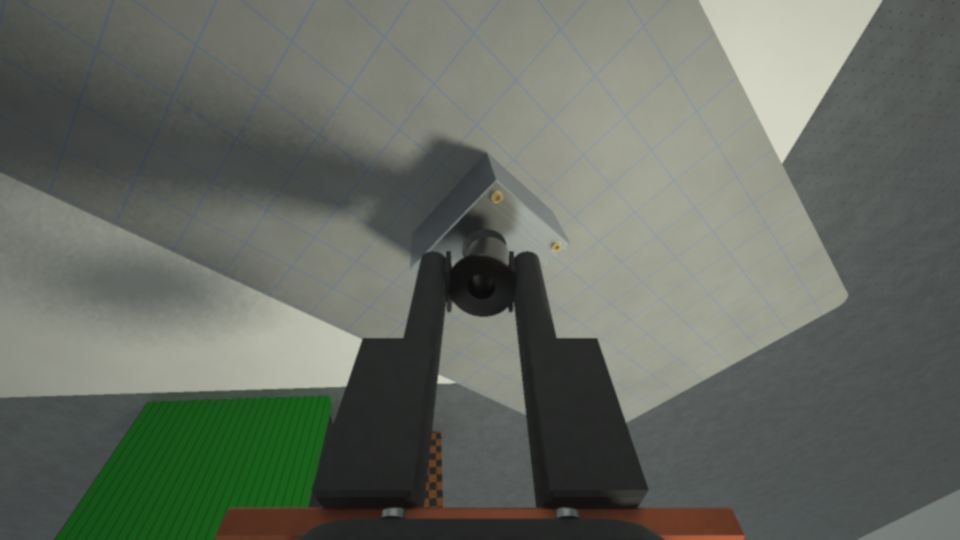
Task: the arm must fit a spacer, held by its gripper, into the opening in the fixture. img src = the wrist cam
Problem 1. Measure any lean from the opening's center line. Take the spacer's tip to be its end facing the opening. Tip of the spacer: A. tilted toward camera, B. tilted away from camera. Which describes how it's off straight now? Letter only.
B
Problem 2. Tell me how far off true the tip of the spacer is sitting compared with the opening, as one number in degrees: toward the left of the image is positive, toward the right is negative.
-10°
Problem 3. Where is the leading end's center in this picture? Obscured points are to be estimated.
x=488, y=257
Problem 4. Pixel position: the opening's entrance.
x=484, y=248
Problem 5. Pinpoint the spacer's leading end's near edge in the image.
x=485, y=237
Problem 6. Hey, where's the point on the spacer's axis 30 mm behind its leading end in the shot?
x=481, y=286
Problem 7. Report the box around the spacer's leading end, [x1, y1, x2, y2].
[467, 237, 510, 276]
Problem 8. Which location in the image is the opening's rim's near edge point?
x=480, y=229
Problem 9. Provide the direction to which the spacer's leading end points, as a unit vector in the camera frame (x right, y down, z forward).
[0.11, -0.42, 0.90]
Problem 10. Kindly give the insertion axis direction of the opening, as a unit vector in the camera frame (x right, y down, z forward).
[-0.11, -0.61, 0.79]
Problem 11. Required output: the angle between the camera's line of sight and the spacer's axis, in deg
24 deg
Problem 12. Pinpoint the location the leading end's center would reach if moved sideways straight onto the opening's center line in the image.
x=486, y=257
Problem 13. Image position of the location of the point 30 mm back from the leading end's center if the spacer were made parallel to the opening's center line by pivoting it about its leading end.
x=497, y=299
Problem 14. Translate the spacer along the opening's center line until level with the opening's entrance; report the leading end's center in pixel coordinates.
x=486, y=248
